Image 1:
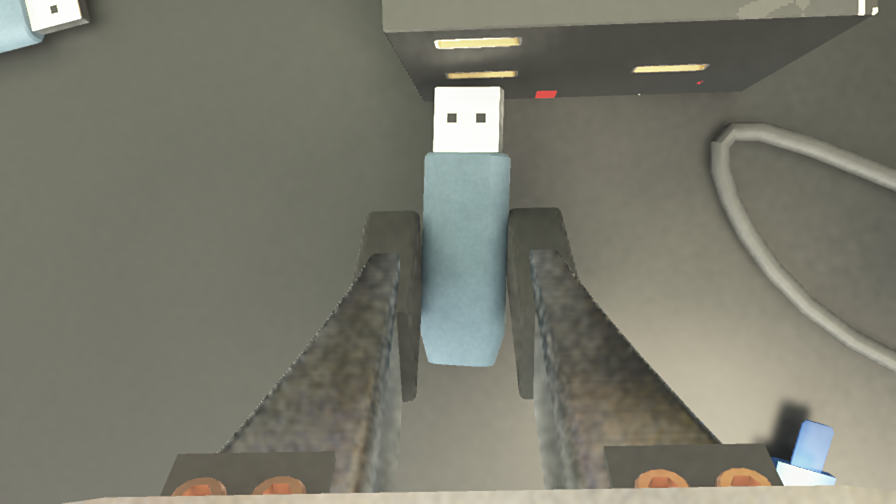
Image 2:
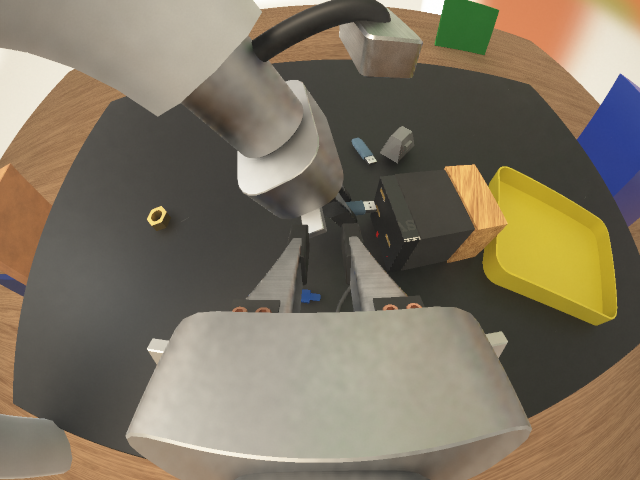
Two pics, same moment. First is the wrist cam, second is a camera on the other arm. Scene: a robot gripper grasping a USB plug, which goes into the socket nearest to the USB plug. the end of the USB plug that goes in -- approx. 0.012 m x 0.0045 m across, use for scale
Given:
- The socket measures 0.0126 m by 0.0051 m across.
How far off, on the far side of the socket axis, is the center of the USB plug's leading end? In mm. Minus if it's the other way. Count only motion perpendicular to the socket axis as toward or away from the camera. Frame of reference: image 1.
-5.0
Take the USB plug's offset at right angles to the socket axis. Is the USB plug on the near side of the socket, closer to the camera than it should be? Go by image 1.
Yes
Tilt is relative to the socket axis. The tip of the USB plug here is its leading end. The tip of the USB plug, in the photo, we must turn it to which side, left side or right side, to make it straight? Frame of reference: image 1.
left
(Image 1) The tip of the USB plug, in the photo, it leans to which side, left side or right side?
right
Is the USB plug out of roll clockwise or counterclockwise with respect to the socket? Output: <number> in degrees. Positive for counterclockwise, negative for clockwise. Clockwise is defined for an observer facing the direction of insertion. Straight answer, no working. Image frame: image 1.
9.9
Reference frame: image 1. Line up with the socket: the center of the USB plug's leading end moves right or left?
Right
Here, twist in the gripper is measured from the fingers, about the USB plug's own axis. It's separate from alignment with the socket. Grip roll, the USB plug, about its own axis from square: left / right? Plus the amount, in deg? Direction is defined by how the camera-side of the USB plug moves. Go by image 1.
Left, 12.2 deg
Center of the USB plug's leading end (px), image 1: [469, 88]
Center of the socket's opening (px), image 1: [481, 74]
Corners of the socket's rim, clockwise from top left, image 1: [447, 73], [515, 71], [515, 76], [449, 78]
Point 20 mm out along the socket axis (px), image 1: [484, 181]
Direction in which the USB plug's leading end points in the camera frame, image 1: [0.03, -1.00, -0.03]
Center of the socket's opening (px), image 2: [377, 210]
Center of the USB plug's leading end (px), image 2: [375, 206]
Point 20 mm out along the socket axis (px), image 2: [359, 213]
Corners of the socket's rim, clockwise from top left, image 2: [376, 204], [380, 214], [379, 216], [375, 206]
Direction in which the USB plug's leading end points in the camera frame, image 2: [0.99, -0.12, 0.05]
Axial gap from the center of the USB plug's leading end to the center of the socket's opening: 3.3 mm
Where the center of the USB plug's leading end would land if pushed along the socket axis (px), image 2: [378, 205]
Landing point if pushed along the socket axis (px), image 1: [469, 70]
